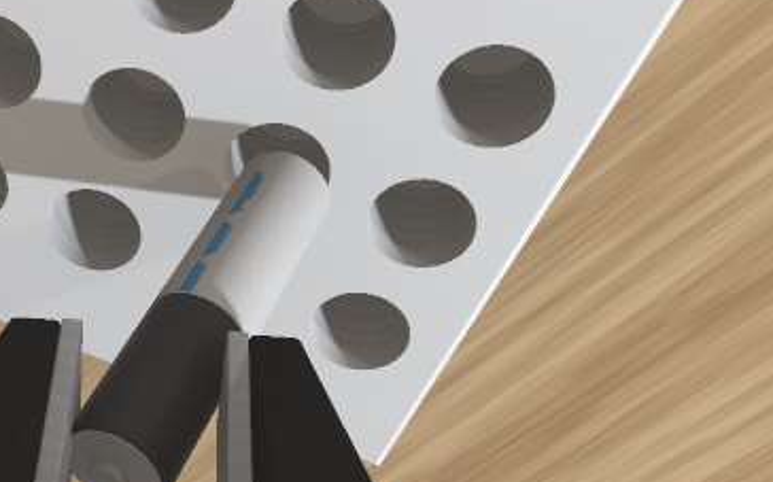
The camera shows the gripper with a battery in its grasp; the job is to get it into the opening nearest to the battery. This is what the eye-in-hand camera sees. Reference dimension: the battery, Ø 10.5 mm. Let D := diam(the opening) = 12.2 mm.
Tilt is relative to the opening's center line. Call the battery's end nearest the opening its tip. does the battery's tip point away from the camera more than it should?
no
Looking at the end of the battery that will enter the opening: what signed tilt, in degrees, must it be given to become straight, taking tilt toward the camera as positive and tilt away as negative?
-7°
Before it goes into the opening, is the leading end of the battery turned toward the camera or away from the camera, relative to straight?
toward
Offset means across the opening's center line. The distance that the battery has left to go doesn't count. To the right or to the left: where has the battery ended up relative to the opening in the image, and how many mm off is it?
To the right, 1.5 mm
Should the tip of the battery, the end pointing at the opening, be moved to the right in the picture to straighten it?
No
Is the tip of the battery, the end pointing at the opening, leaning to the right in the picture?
Yes
